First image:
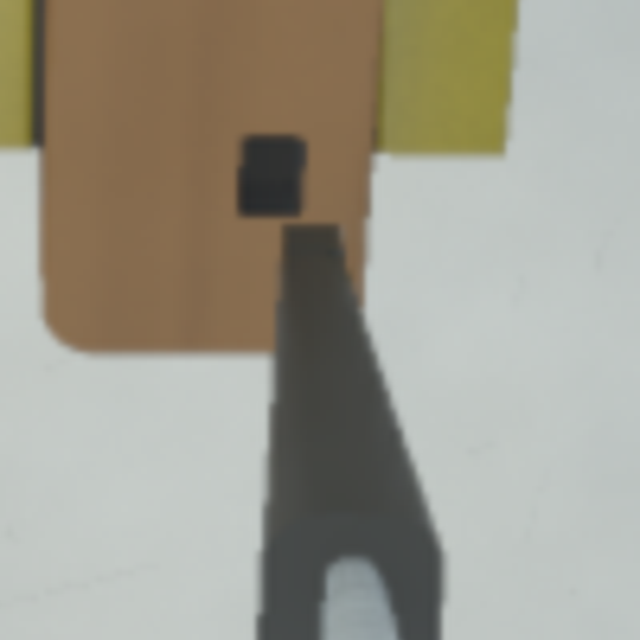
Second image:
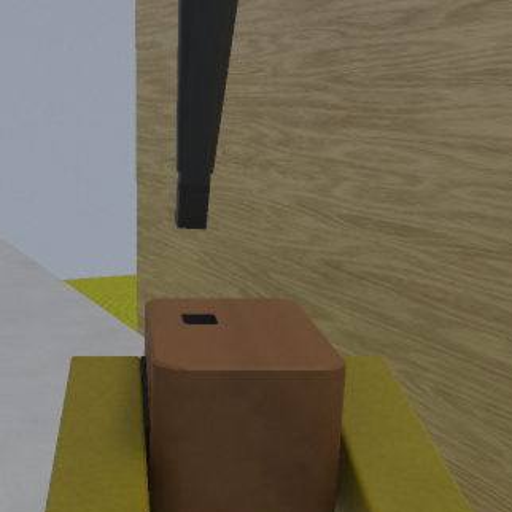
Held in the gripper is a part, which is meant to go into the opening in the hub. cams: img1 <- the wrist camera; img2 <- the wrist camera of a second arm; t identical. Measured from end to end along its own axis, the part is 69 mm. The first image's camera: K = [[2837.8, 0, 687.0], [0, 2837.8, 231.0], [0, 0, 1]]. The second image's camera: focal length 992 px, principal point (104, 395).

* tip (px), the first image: (309, 260)
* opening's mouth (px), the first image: (271, 177)
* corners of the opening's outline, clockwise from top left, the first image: (240, 134), (307, 136), (302, 219), (235, 218)
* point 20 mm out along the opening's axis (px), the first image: (299, 295)
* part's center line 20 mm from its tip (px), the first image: (325, 394)
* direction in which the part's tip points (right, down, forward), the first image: [-0.17, -0.37, 0.92]
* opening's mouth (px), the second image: (199, 318)
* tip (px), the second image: (190, 226)
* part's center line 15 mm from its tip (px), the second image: (199, 102)
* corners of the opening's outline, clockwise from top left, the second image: (180, 313), (214, 313), (218, 324), (183, 324)
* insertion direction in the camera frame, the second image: [0.00, 0.95, 0.30]
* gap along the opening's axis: 11.7 mm
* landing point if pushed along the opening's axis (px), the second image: (187, 316)
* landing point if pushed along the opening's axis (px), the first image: (292, 193)
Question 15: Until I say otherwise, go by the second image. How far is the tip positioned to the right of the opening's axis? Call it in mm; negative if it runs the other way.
-1.5
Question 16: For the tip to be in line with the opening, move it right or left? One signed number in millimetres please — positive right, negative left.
1.5
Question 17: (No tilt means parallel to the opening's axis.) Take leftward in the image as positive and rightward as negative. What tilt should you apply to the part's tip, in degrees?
-3°
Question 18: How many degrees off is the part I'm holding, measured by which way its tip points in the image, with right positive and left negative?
-3°
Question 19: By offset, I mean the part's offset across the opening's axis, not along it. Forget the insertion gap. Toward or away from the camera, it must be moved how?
Toward the camera
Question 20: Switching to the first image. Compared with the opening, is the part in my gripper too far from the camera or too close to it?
It's too far from the camera.
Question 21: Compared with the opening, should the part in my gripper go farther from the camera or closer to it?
It should go closer to the camera.
